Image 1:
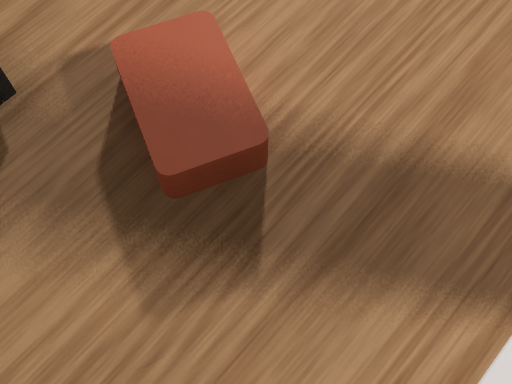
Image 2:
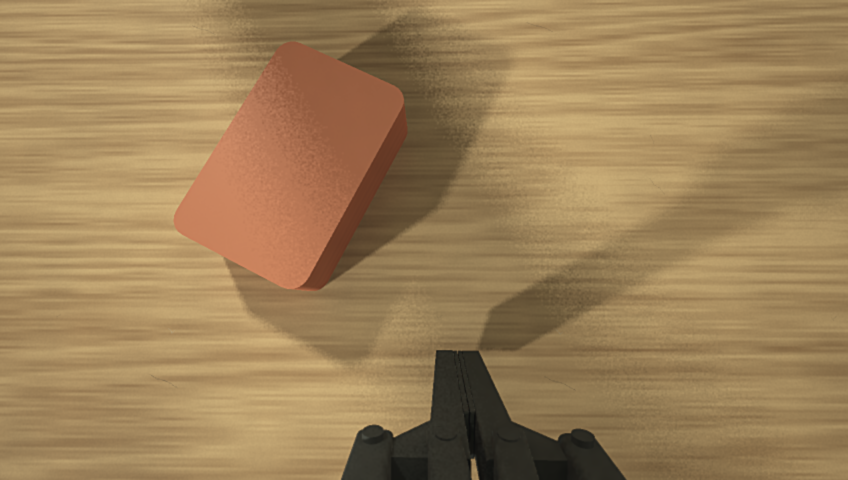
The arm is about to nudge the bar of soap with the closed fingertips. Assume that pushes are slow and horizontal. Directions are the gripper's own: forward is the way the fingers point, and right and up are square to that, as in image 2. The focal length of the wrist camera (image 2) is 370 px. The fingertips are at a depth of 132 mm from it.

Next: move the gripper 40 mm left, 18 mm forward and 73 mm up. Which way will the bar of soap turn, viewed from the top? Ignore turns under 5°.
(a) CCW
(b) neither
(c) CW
a
